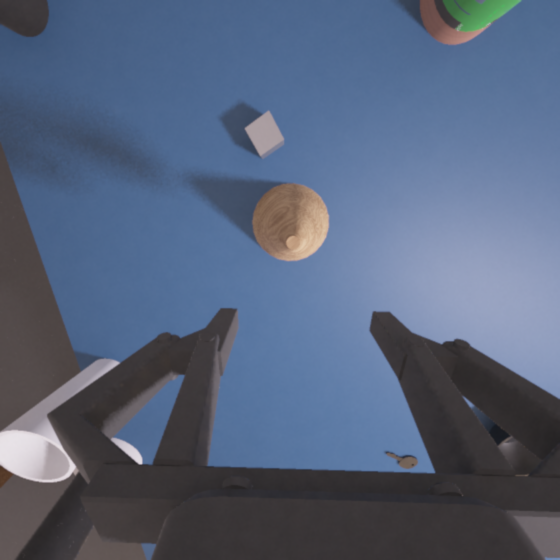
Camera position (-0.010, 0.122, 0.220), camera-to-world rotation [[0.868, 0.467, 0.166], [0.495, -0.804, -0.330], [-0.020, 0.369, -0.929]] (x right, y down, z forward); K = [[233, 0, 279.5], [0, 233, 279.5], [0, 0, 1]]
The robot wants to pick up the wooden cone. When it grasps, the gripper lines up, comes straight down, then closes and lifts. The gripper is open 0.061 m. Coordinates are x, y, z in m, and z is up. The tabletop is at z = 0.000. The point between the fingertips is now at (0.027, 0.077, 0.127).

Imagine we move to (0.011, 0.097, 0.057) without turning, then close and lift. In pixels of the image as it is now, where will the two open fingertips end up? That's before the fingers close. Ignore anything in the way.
(249, 235) and (336, 236)

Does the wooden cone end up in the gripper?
Yes

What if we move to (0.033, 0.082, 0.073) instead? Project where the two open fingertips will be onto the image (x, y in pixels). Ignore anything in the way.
(265, 275) and (355, 277)

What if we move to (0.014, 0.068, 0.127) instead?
(205, 321) and (336, 324)

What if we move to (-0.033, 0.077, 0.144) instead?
(77, 268) and (249, 271)
